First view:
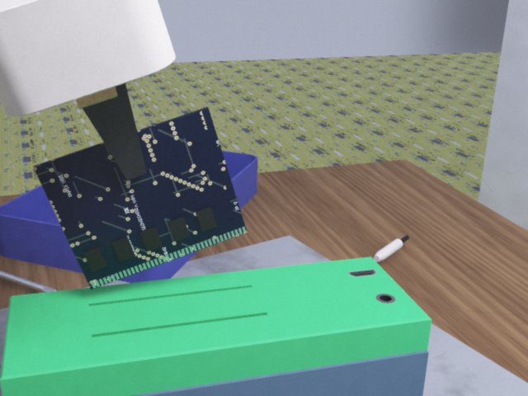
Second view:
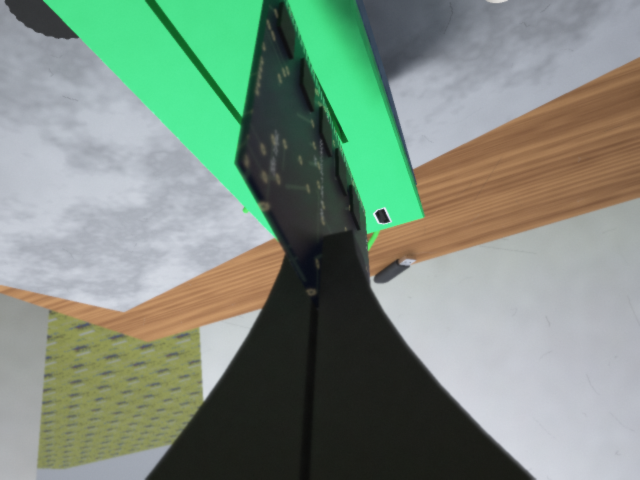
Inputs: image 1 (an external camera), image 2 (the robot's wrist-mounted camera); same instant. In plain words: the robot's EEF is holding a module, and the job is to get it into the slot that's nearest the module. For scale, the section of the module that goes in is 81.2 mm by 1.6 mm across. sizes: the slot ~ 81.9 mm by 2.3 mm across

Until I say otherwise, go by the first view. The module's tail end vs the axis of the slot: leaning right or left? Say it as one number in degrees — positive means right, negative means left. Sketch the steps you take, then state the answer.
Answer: Leading end at (170, 260)
30 mm back along its center line: (150, 209)
If it were straight, that would be at (168, 203)
The difference has a component of 18.3 px left
At about 2.13 px/mm, that's 18.3 / 2.13 = 8.6 mm
Its tail end leans asin(8.6 / 30) = 17° that way, so its leading end points right
Answer: -17

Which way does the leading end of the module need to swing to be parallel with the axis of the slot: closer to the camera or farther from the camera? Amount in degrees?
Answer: 6° closer

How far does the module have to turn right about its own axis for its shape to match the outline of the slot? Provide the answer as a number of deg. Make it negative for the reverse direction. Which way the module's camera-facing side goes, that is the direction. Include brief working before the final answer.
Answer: Across its leading end, its midline runs from (94, 287) to (243, 233)
Matched to the slot, that would run from (94, 288) to (243, 232)
So it's rolled about 1° left
Answer: 1

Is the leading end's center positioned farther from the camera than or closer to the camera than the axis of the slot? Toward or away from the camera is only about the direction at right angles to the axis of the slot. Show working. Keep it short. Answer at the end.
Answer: The first view: leading end at (170, 260), slot at (172, 295)
The second view: leading end at (326, 111), slot at (308, 67)
Let g be the gap along the axis, d the offset away from the first view's camera, and s the offset to the right in the first view
s ≈ -0.9 mm
In the first view it looks 17.3 mm out along the axis: 0.87 g + 0.49 d = 17.3
In the second view it looks 2.5 mm across the axis (right is positive): 1.0 d + 0.05 s = 2.5
Solving: g = 18.5 mm, d = 2.5 mm
Answer: farther
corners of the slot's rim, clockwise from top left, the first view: (91, 303), (248, 285), (250, 287), (91, 305)
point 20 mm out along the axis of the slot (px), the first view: (172, 259)
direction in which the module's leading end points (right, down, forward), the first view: [0.24, 0.84, 0.48]
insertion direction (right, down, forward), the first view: [-0.03, 0.93, 0.36]
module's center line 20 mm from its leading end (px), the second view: (326, 157)
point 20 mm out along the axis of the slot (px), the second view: (318, 120)
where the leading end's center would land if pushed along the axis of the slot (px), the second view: (316, 63)
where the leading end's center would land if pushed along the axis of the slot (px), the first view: (171, 292)
